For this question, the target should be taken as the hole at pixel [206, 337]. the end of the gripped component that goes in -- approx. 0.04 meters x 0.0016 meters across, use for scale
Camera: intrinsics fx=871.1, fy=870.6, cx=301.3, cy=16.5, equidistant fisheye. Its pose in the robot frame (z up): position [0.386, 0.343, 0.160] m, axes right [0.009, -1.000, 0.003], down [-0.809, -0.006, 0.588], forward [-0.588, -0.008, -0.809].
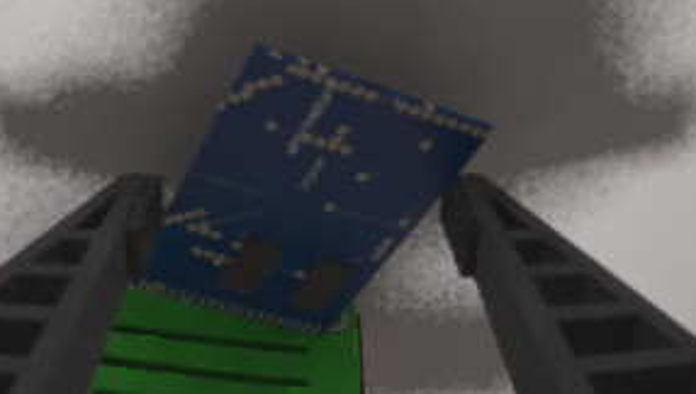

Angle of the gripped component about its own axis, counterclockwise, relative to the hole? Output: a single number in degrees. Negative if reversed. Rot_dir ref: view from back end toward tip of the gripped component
0
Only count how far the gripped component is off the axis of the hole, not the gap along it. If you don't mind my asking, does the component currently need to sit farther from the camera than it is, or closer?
closer
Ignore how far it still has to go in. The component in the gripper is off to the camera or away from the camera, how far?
Away from the camera, 3.9 mm.
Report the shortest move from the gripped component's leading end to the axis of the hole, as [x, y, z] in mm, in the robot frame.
[0.6, 3.2, 3.5]
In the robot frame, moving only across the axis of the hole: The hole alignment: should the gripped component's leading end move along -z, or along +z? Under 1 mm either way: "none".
+z
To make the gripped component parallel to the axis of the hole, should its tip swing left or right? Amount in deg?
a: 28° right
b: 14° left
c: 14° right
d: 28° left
c
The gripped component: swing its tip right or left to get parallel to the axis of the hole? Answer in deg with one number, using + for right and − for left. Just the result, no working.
14
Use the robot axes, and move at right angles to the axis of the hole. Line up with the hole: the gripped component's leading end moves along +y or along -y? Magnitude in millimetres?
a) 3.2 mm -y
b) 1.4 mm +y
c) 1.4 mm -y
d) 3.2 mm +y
d
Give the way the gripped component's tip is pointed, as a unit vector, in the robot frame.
[-0.92, 0.40, -0.01]
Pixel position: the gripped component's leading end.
[227, 311]
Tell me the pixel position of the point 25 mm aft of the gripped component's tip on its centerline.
[277, 239]
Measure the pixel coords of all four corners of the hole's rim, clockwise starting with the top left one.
[105, 319], [308, 343], [308, 352], [103, 328]
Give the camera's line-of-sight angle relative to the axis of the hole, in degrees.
33
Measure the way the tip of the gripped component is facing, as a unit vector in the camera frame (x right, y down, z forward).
[-0.41, 0.73, 0.54]
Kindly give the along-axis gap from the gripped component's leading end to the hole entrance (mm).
4.9
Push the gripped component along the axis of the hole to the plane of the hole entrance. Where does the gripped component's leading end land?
[224, 324]
